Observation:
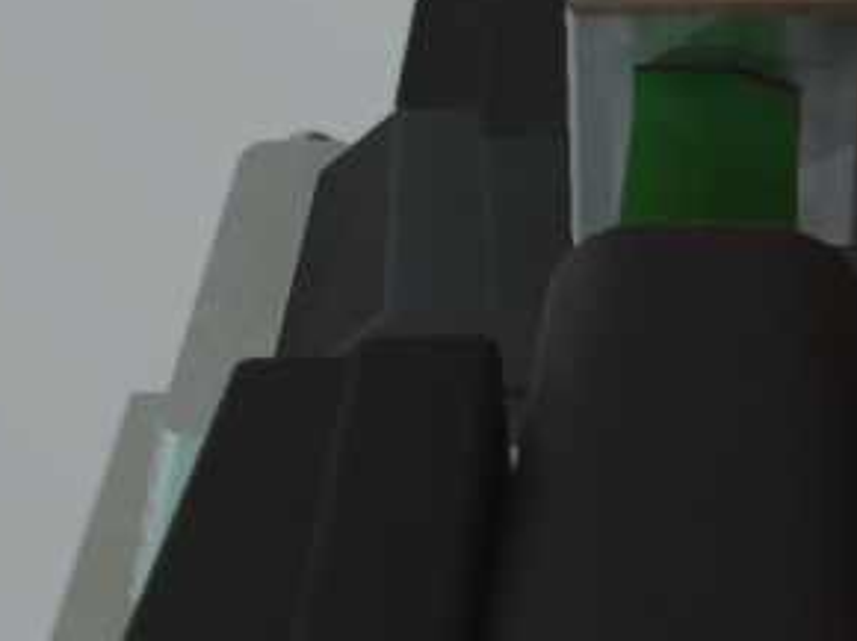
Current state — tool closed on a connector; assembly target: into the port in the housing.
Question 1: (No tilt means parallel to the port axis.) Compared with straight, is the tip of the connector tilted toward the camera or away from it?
The tip is tilted 6° away from the camera.
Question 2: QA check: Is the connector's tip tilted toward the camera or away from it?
The tip is tilted 6° away from the camera.
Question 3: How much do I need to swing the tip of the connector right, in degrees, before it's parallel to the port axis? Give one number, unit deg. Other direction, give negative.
-3
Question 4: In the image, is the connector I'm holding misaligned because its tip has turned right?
Yes
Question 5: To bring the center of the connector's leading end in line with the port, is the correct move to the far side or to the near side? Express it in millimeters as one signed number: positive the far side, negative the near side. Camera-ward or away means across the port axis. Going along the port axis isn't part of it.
0.3
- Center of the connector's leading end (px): (717,142)
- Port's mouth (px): (717,135)
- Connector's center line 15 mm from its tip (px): (704,390)
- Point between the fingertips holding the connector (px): (693,500)
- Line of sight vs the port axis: 43°
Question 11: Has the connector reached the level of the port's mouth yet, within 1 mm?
Yes
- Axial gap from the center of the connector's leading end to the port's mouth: 0.8 mm
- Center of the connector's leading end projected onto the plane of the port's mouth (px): (716,131)
